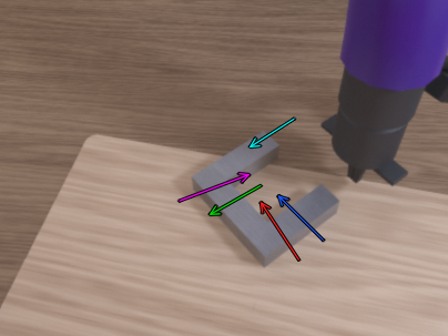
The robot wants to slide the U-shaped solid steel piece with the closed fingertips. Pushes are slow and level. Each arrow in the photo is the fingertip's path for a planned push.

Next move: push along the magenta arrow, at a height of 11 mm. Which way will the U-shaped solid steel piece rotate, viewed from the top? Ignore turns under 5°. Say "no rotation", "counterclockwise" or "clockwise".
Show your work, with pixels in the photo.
The push goes from (179, 200) to (248, 174).
In the photo, it goes mostly right.
The center of mass is at (257, 199).
The push's line passes above the center of mass.
Pushing right, above the center of mass, turns it clockwise.
Answer: clockwise
